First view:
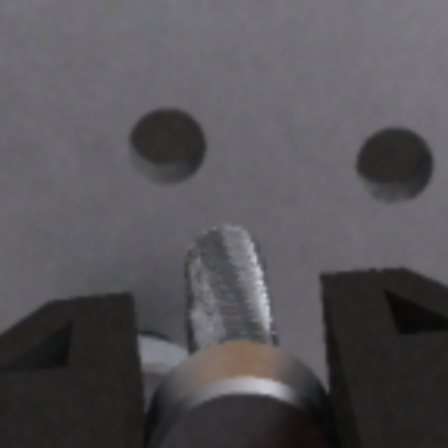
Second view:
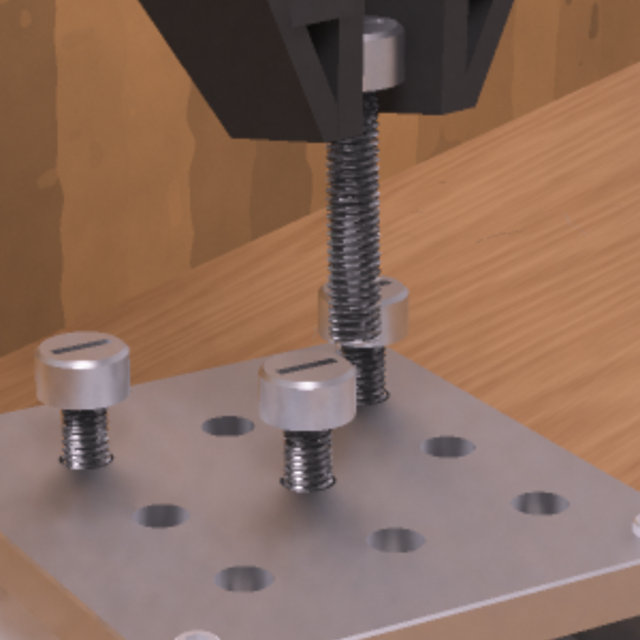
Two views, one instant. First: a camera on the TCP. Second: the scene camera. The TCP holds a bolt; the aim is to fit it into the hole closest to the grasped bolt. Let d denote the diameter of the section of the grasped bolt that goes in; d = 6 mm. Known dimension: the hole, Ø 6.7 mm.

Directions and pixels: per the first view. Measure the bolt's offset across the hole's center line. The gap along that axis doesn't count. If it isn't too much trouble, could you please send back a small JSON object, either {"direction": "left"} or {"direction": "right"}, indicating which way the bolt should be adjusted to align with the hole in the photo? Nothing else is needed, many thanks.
{"direction": "left"}

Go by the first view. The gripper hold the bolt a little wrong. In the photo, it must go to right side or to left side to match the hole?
Left side

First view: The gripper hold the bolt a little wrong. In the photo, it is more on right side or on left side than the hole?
Right side

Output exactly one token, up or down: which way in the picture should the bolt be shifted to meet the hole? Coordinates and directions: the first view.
up

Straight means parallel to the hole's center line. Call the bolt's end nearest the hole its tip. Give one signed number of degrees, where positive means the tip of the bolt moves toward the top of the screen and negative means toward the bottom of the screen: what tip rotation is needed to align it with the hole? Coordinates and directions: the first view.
-3
